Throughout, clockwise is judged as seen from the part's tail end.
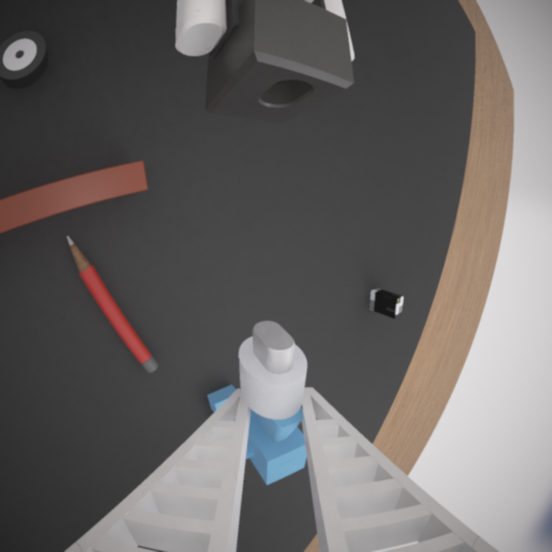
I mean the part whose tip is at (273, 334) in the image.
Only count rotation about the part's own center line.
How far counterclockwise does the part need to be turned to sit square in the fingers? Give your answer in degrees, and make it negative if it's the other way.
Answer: +29
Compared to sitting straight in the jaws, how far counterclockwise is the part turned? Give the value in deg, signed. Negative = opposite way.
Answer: -29
